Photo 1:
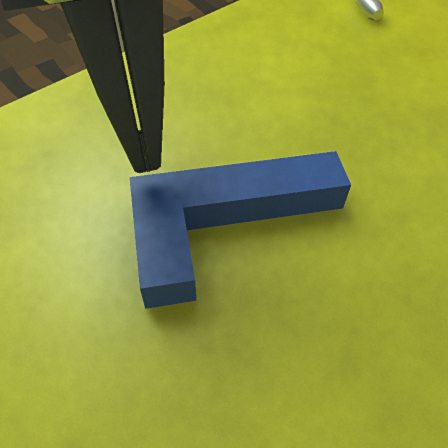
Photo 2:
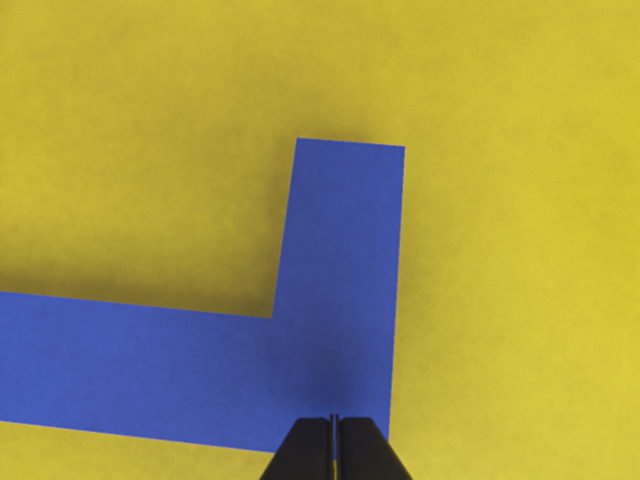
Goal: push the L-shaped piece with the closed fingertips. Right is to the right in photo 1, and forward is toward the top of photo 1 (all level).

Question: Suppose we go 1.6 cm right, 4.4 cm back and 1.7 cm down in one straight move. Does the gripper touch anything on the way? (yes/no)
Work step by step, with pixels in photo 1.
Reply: Path of the gripper's tip: [147, 169] to [172, 247]
Height above the table: 3.4 cm to 1.7 cm
After 2.5 cm, a finger hits the L-shaped piece at [159, 204].
Answer: yes
